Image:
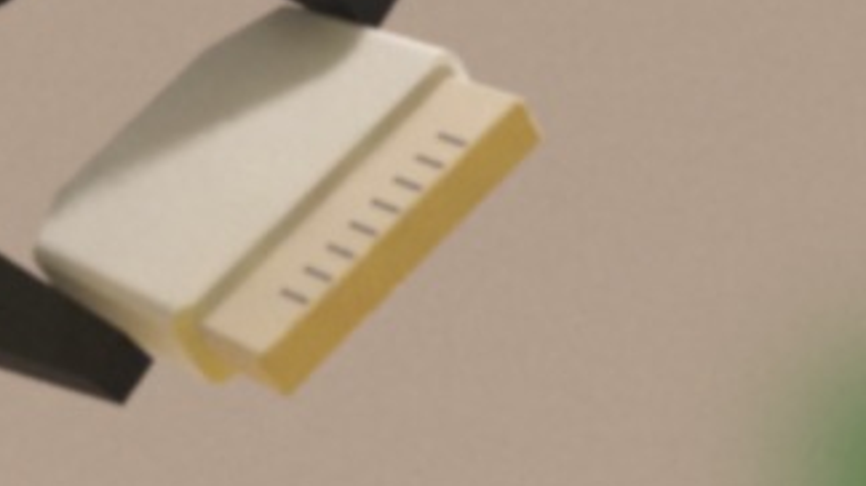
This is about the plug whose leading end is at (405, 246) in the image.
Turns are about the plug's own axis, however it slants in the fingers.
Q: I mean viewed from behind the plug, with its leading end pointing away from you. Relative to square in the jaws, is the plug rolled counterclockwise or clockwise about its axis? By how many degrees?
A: 13.6° counterclockwise
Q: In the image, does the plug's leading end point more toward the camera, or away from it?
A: Toward
